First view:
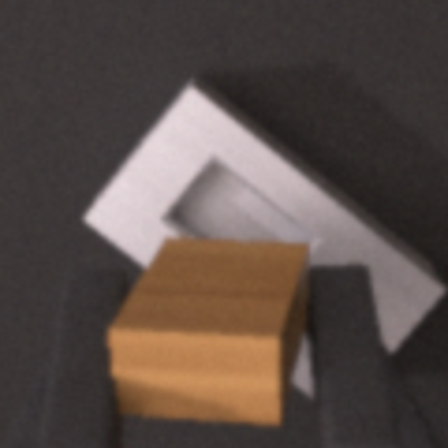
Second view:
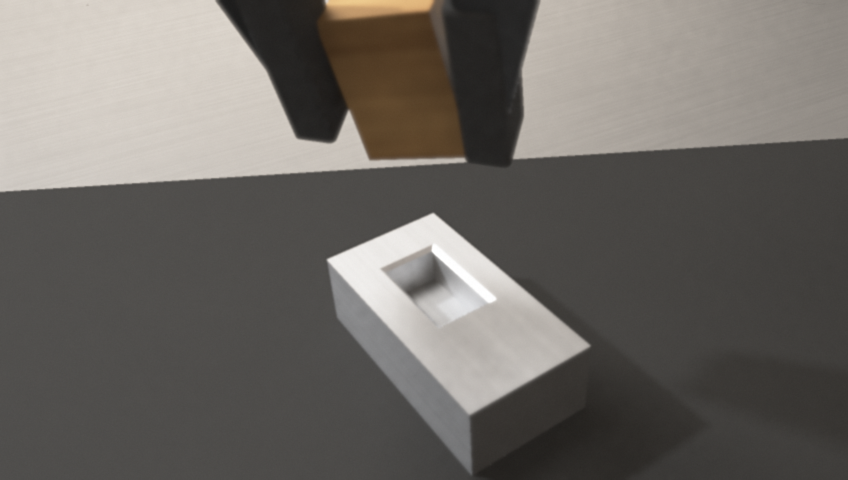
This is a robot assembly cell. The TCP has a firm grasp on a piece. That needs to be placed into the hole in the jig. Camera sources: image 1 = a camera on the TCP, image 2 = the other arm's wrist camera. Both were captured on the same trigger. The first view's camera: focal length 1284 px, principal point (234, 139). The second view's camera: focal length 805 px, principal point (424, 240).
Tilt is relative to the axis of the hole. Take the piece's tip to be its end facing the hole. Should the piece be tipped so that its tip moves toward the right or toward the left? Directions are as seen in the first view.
Its tip should move toward the left.
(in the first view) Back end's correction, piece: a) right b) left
a
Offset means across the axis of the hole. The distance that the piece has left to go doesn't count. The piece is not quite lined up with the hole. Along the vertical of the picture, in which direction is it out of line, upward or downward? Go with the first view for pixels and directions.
Upward
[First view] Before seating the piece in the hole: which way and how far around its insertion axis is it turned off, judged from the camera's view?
counterclockwise 40°
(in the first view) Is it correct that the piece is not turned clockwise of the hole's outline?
Yes
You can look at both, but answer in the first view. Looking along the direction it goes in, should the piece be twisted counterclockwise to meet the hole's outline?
No.
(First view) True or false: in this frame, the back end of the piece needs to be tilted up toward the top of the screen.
True
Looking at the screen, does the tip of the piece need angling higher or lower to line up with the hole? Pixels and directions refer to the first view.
Lower
